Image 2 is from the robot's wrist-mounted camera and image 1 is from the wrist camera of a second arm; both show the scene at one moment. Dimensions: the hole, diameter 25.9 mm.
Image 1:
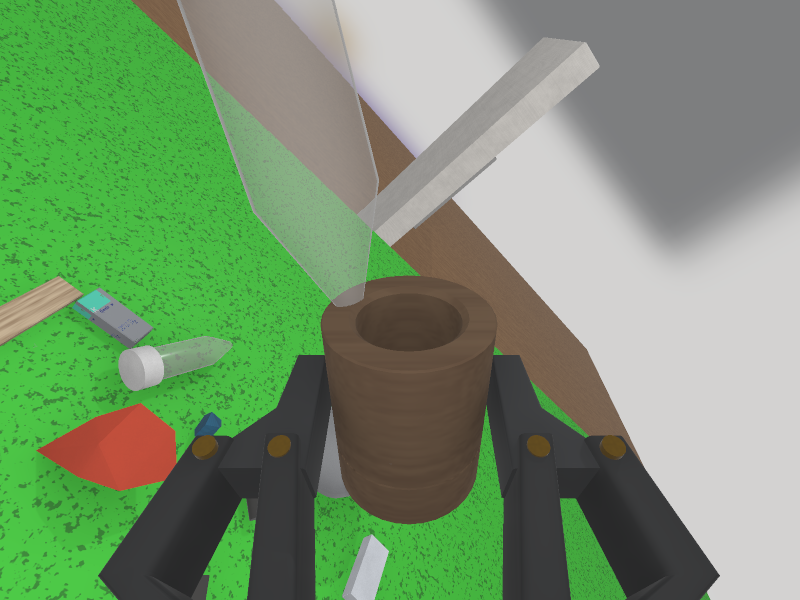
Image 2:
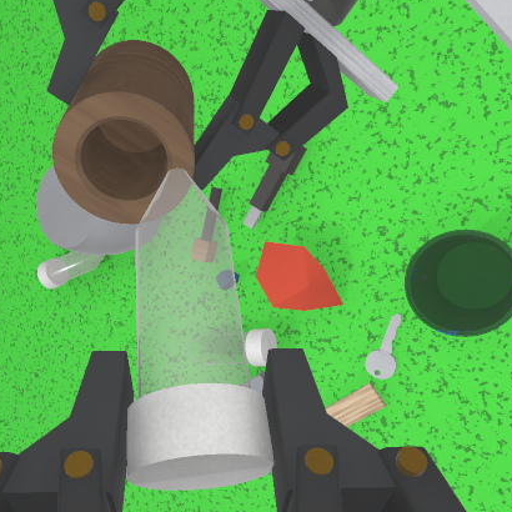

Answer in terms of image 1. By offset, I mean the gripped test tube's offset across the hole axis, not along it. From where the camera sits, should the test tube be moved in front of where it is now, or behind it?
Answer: behind
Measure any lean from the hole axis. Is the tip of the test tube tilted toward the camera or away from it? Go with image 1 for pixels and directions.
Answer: toward
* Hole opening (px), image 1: [408, 314]
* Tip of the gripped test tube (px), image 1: [349, 301]
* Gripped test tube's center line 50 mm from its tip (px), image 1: [264, 20]
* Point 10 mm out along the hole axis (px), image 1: [408, 277]
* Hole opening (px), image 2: [123, 164]
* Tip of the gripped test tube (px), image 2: [177, 176]
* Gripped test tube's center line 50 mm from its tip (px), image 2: [190, 334]
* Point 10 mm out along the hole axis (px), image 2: [120, 180]
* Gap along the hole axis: 9.8 mm
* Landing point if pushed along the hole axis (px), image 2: [177, 160]
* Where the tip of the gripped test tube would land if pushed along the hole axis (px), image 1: [352, 339]
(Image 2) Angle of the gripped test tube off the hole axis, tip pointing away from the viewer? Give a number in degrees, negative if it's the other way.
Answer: -16
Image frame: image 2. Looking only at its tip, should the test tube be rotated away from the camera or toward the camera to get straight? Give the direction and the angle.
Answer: Away from the camera, 16°
